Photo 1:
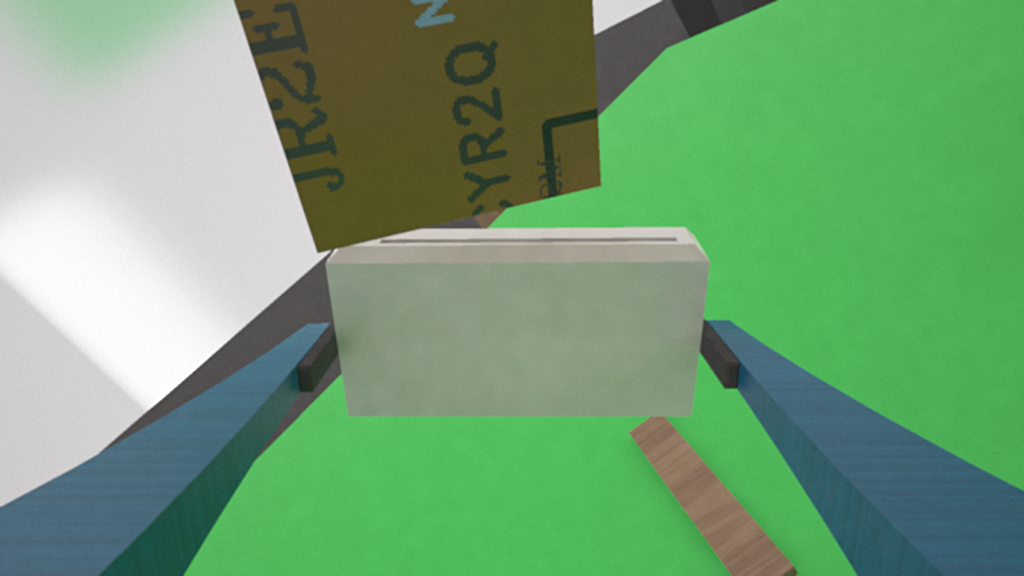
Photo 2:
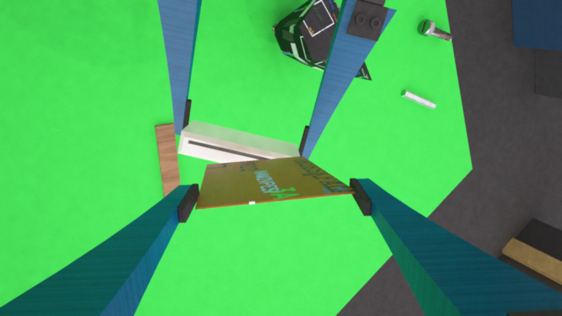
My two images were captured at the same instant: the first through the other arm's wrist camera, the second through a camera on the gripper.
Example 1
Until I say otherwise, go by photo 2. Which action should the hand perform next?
Swing the gripped part's back end 5° to the left and 9° away from the viewer, pivoting on its tip. Twist it 17° clockwise, as seen from its back end. Move the gripped part 11.8 mm to the left and 0.7 mm toward the viewer. Then slide it straight in.
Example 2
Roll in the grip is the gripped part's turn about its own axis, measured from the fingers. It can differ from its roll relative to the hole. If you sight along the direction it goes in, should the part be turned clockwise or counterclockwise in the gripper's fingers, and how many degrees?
Clockwise, 2 degrees
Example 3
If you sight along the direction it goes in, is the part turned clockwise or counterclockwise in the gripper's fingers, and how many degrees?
Counterclockwise, 2 degrees
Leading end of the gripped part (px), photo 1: x=464, y=218
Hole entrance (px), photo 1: x=528, y=240
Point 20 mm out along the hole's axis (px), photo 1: x=527, y=132
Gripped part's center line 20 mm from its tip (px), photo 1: x=445, y=113
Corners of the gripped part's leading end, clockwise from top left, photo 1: x=325, y=250, x=592, y=186, x=594, y=188, x=325, y=252
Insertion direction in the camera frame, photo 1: [0.02, 0.90, 0.43]
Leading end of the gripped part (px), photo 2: x=255, y=160
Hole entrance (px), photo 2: x=236, y=152
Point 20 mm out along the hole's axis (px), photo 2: x=232, y=162
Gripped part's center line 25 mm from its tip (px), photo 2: x=260, y=168
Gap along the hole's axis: 4.1 mm
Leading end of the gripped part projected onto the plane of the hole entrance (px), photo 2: x=256, y=158
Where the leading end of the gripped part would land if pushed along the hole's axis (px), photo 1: x=465, y=239
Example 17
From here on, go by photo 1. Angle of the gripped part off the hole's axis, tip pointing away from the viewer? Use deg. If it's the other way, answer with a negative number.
9
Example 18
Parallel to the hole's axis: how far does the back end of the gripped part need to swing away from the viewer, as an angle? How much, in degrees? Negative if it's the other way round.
9
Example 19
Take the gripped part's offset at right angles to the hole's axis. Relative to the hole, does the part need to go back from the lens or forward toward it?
Forward toward the lens, 1.5 mm.
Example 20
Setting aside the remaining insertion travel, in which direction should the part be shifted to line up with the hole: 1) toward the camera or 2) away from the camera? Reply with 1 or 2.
1
